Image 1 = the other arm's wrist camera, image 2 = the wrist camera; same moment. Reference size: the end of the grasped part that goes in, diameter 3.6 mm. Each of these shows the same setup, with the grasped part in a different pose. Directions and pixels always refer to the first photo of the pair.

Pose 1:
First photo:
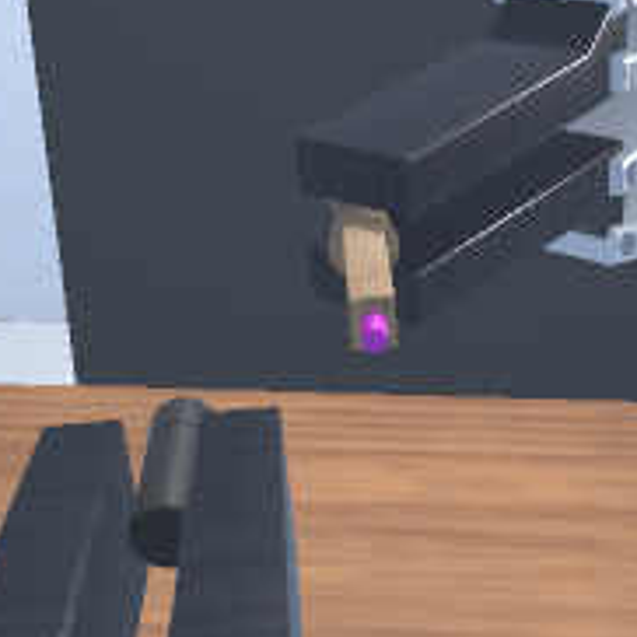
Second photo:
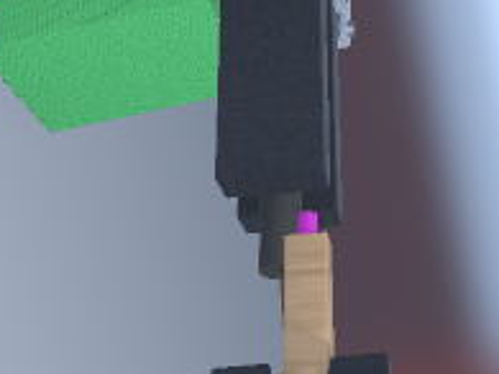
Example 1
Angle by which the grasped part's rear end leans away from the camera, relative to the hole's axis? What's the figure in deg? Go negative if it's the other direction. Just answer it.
0

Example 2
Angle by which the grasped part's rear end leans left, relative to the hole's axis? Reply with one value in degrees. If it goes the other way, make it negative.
0

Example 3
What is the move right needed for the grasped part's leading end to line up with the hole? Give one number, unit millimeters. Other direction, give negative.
-24.7
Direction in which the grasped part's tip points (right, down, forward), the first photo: [0.01, 0.39, -0.92]

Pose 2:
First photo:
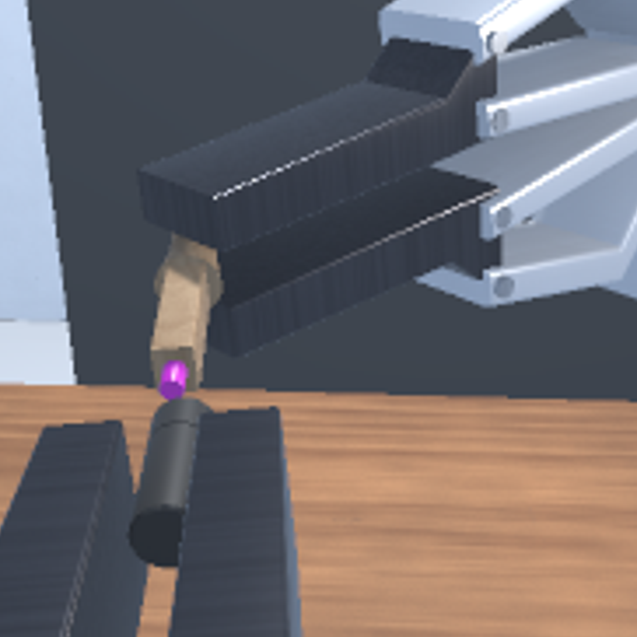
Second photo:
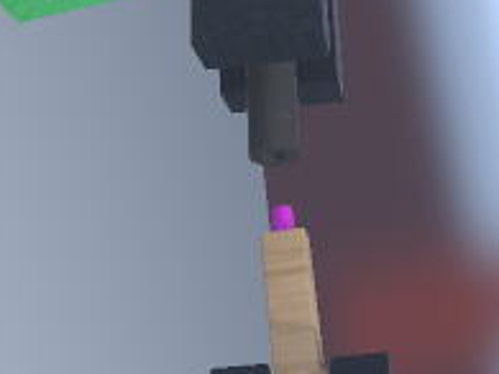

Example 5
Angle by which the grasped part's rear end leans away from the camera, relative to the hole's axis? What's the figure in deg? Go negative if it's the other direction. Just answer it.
-3

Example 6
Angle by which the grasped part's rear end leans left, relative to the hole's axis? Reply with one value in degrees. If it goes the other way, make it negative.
1

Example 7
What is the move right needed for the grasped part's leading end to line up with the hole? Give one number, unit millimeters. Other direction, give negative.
2.7
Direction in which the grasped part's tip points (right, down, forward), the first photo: [0.02, 0.45, -0.89]

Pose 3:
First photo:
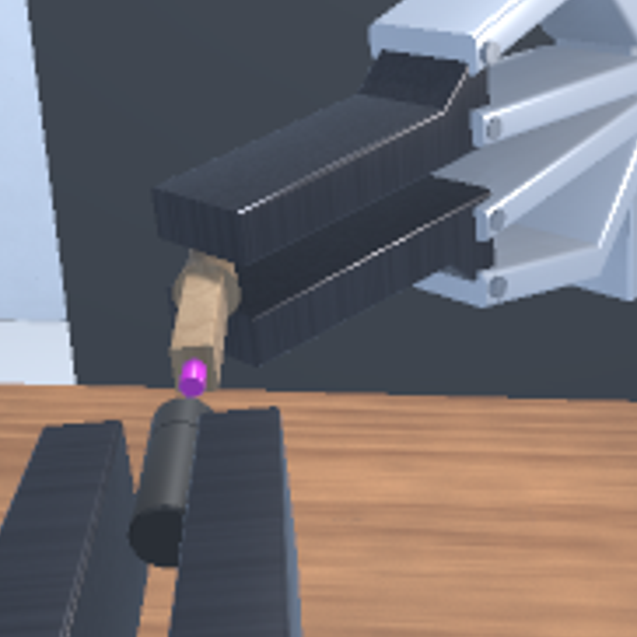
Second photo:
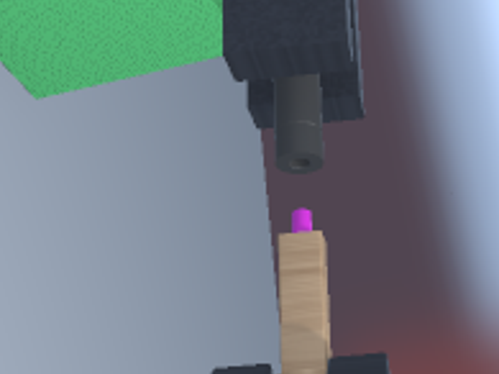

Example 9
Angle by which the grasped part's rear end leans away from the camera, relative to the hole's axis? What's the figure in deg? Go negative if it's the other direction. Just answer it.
0

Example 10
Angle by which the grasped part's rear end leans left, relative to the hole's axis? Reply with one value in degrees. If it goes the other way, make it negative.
0

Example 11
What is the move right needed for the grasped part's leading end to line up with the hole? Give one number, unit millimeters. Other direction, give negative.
0.0
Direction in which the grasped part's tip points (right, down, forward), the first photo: [0.01, 0.39, -0.92]
